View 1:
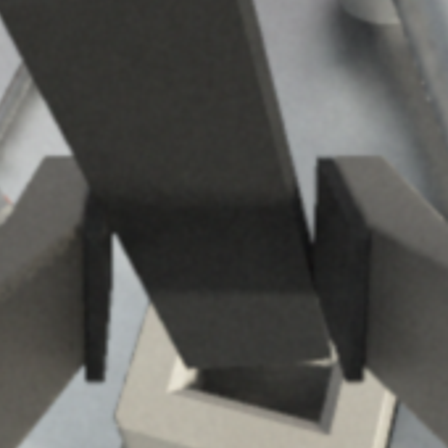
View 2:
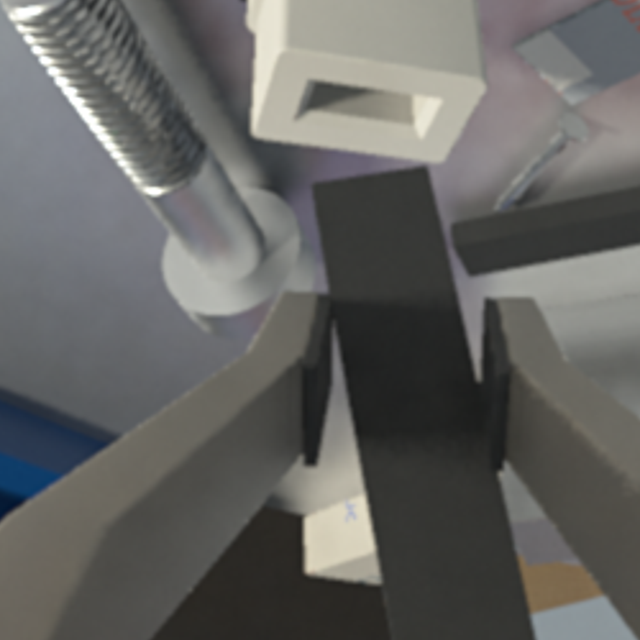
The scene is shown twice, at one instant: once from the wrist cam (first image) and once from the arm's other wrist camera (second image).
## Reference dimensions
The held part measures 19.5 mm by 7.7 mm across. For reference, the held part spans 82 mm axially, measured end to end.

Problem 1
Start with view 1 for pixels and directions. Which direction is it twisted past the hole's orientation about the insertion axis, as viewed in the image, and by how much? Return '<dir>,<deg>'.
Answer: counterclockwise,16

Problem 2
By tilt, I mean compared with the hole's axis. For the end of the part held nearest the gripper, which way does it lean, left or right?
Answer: left

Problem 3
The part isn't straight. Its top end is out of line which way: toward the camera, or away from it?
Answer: away

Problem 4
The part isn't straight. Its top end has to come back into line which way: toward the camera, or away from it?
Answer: toward

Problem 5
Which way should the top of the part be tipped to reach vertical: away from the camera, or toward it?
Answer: toward
